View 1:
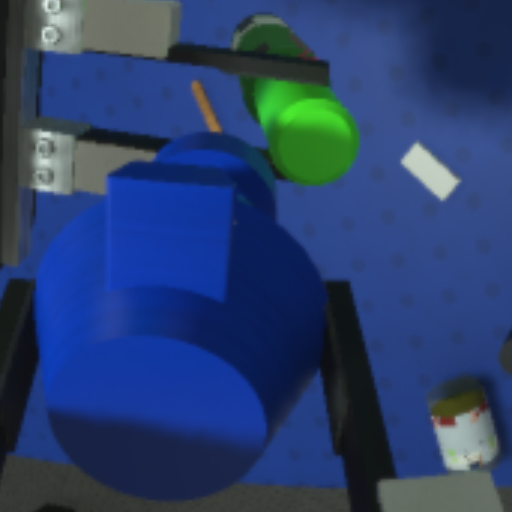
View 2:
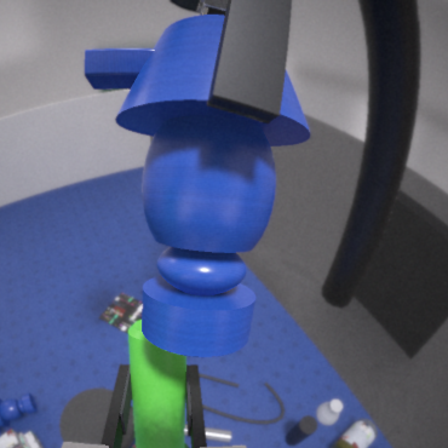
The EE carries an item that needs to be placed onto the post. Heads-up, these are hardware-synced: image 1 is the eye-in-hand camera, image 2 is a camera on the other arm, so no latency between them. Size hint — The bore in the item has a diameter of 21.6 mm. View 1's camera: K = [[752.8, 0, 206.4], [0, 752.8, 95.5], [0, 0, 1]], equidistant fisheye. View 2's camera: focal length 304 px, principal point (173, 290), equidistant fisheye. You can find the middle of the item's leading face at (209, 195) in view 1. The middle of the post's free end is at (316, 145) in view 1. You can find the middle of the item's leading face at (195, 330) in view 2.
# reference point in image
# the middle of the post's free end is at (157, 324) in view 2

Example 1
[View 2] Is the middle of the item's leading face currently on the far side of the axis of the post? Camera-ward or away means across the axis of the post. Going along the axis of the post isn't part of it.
No

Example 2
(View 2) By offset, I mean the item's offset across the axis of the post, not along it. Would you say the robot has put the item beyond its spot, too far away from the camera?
No

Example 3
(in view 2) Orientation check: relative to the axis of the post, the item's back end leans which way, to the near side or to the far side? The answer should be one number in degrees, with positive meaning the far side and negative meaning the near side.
-5

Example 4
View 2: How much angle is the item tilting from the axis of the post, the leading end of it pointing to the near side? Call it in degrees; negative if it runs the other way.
-5
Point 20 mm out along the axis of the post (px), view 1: (329, 171)
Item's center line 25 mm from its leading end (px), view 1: (198, 244)
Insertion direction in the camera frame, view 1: [0.00, -0.21, 0.98]
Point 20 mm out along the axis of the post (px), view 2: (156, 269)
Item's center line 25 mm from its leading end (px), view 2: (204, 241)
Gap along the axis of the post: 6.7 mm
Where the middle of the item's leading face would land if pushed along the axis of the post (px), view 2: (194, 352)
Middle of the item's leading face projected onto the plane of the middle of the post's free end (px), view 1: (209, 185)
